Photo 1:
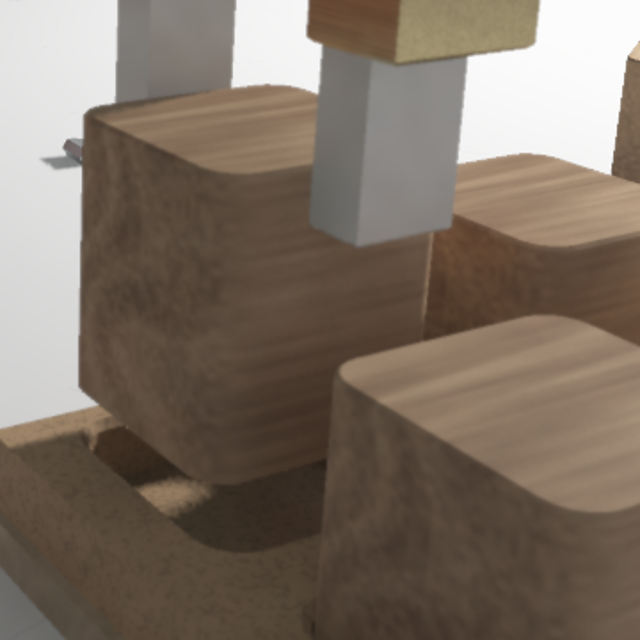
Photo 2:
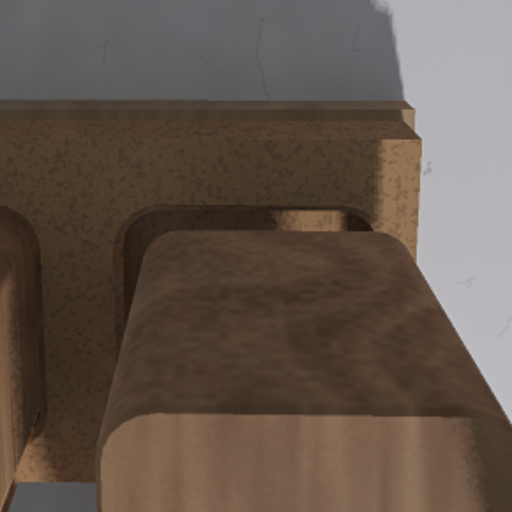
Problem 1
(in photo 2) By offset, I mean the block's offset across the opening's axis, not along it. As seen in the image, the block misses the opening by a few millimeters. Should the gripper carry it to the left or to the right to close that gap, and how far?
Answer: To the left, 5.4 mm

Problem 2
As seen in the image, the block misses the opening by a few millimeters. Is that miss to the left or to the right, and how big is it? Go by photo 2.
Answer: To the right, 5.4 mm
